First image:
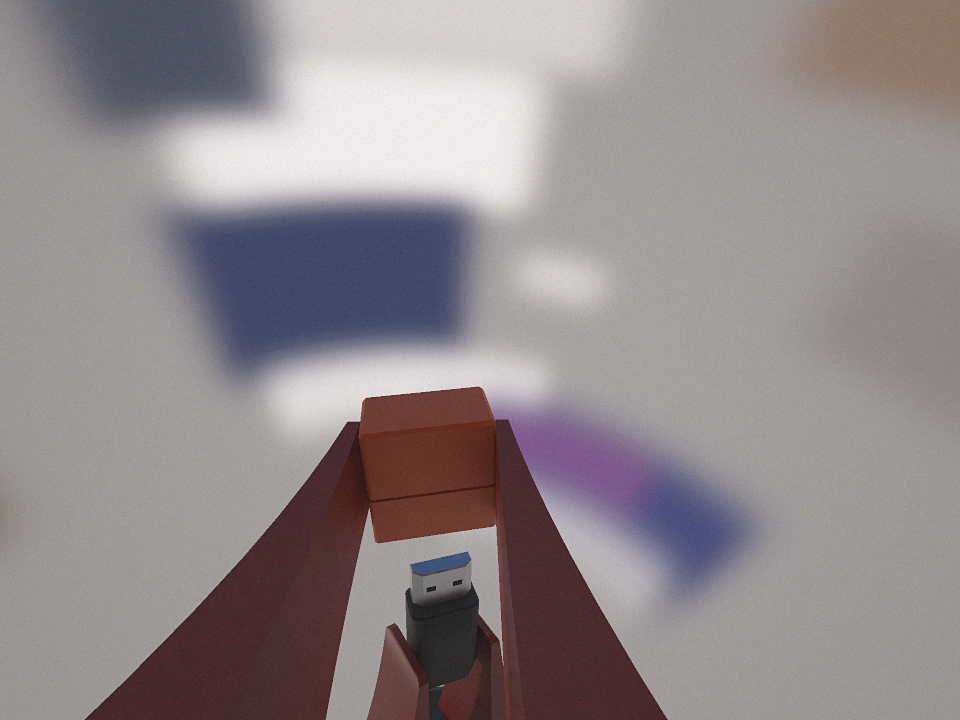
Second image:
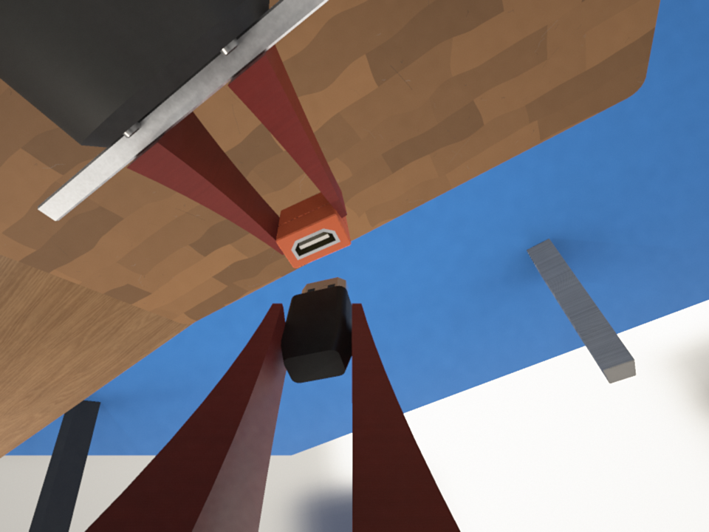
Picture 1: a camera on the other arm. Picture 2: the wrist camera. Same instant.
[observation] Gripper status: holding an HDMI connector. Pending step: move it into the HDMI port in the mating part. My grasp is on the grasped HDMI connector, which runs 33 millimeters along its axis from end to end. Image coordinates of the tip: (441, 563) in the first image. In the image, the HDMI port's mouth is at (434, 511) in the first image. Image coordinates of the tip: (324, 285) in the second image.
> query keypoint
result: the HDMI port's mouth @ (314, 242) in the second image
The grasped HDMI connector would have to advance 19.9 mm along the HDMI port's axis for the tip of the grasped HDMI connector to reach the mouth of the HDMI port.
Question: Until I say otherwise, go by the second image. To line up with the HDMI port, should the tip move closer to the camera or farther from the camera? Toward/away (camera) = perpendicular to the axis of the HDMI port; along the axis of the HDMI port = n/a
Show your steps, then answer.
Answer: The second image: tip at (324, 285), HDMI port at (314, 242)
The first image: tip at (441, 563), HDMI port at (434, 511)
Let g be the gap along the axis, d the offset away from the second image's camera, and s the offset to the right in the second image
s ≈ 2.7 mm
In the second image it looks 13.2 mm out along the axis: 0.51 g + 0.86 d - 0.02 s = 13.2
In the first image it looks 11.6 mm out along the axis: 0.73 g - 0.61 d - 0.3 s = 11.6
Solving: g = 20.0 mm, d = 3.6 mm
So: closer
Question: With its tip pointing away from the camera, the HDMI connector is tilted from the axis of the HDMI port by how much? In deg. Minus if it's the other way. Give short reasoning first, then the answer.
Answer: If it were straight, the HDMI connector would be seen about 38° from end-on
It's seen about 34° from end-on
Its back end leans 38 - 34 = 4° closer to the camera, so its tip points farther from the camera
So: 4
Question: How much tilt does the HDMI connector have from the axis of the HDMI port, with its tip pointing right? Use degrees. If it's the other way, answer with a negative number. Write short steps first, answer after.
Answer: Tip at (324, 285)
30 mm back along its center line: (315, 358)
If it were straight, that would be at (329, 364)
The difference has a component of 13.2 px left
At about 4.31 px/mm, that's 13.2 / 4.31 = 3.1 mm
Its back end leans asin(3.1 / 30) = 6° that way, so its tip points right
So: 6
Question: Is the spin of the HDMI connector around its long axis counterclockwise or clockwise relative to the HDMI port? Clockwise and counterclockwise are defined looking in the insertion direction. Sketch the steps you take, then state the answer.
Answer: Across its tip, its midline runs from (302, 290) to (346, 281)
Matched to the HDMI port, that would run from (304, 293) to (345, 278)
So it's rolled about 9° clockwise
So: clockwise
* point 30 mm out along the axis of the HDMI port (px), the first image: (441, 611)
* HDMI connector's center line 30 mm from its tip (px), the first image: (441, 660)
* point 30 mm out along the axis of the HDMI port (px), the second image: (315, 298)
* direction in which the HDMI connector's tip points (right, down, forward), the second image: [-0.01, -0.51, 0.86]
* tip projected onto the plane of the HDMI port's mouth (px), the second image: (322, 251)
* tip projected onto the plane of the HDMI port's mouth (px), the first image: (436, 495)
